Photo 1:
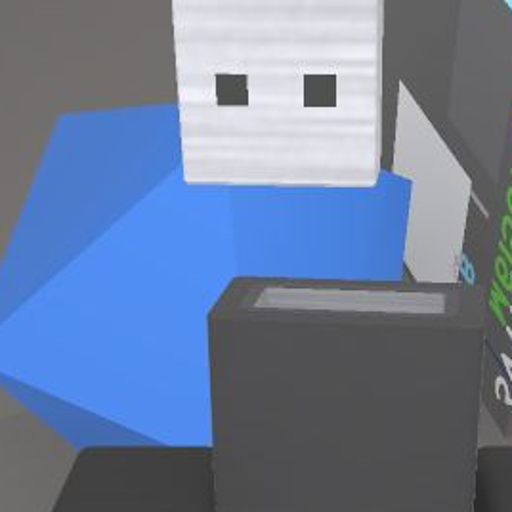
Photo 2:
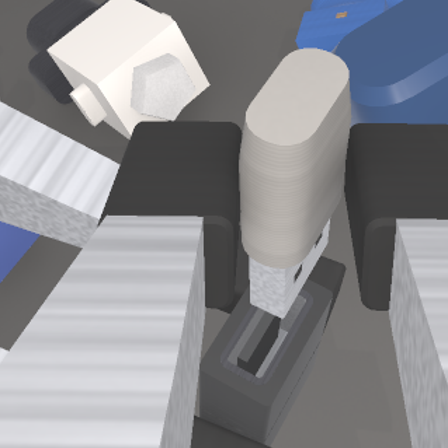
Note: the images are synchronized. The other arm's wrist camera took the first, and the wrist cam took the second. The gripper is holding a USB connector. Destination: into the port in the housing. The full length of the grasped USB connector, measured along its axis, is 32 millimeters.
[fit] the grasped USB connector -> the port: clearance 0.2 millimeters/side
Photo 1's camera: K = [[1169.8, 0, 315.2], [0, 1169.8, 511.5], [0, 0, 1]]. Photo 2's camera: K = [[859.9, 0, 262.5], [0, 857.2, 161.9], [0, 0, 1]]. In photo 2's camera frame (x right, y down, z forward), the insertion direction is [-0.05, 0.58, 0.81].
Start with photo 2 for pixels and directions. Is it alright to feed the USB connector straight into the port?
No. Swing the USB connector's rear end 3° right, pivoting on its leading end. Shift the USB connector 1.6 mm left and 4.1 mm closer to the camera. Then guide it straight in.

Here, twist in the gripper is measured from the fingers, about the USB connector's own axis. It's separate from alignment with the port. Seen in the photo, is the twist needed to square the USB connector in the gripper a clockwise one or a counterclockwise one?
It's a counterclockwise twist.

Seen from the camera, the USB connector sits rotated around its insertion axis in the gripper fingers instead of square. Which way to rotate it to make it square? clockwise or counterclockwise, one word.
counterclockwise
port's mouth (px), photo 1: [351, 300]
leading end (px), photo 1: [283, 177]
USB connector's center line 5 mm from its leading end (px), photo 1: [281, 95]
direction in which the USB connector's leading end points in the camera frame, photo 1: [0.01, 0.86, 0.51]
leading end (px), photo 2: [289, 272]
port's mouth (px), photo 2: [267, 329]
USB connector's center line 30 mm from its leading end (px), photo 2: [297, 108]
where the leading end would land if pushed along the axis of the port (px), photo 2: [284, 301]
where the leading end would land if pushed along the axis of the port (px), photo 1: [285, 297]

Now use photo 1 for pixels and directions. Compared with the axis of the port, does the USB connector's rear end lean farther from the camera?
no

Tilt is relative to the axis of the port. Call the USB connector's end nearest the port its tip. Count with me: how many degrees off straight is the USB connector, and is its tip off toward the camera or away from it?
4 degrees, away from the camera.
